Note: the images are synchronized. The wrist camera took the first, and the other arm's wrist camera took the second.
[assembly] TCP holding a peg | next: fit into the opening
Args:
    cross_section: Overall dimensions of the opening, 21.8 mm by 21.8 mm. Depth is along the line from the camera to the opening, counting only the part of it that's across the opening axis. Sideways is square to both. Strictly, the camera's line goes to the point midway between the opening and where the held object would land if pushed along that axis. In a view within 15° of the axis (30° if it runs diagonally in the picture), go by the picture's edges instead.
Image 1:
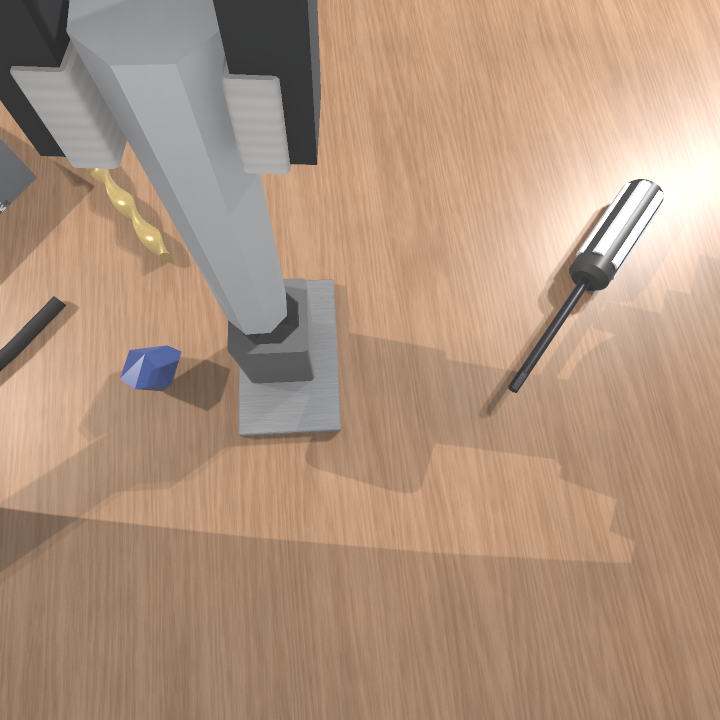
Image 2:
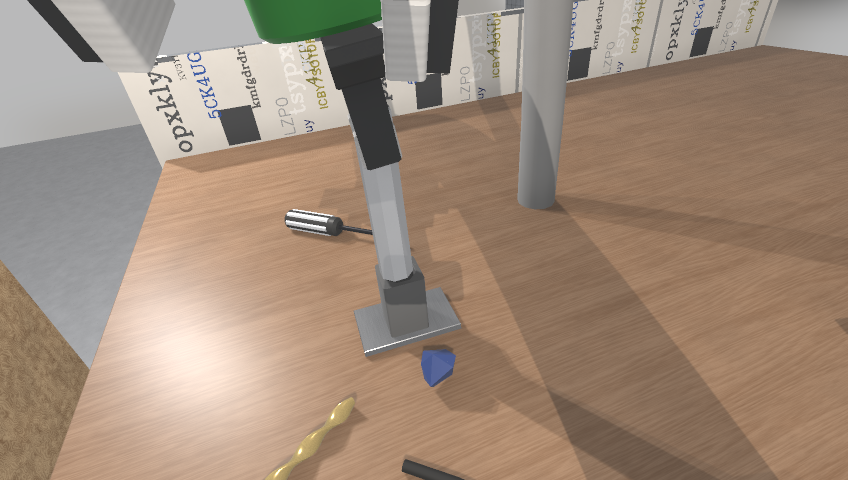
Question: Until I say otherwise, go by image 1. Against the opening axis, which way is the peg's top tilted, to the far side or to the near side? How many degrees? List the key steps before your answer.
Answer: If it were straight, the peg would be seen about 24° from end-on
It's seen about 24° from end-on
Its top leans 24 - 24 = 0°
So: 0°
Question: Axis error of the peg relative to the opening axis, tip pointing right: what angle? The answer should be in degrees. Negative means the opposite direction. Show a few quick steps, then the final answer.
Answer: Tip at (256, 306)
50 mm back along its center line: (229, 231)
If it were straight, that would be at (226, 234)
The difference has a component of 3.7 px right
At about 3.82 px/mm, that's 3.7 / 3.82 = 1.0 mm
Its top leans asin(1.0 / 50) = 1° that way, so its tip points left
So: -1
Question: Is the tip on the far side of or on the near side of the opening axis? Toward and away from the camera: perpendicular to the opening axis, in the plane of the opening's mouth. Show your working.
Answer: Image 1: tip at (256, 306), opening at (268, 315)
Image 2: tip at (396, 270), opening at (398, 271)
Let g be the gap along the axis, d the offset away from image 1's camera, and s the offset to the right in image 1
s ≈ -2.4 mm
In image 1 it looks 4.5 mm out along the axis: 0.38 g + 0.92 d + 0.02 s = 4.5
In image 2 it looks 0.8 mm out along the axis: 0.79 g - 0.31 d + 0.53 s = 0.8
Solving: g = 3.9 mm, d = 3.3 mm
So: Far side
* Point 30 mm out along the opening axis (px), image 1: (254, 280)
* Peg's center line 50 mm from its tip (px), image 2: (386, 207)
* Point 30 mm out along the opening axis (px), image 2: (394, 236)
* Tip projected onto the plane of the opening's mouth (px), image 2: (397, 275)
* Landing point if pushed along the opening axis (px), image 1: (258, 310)
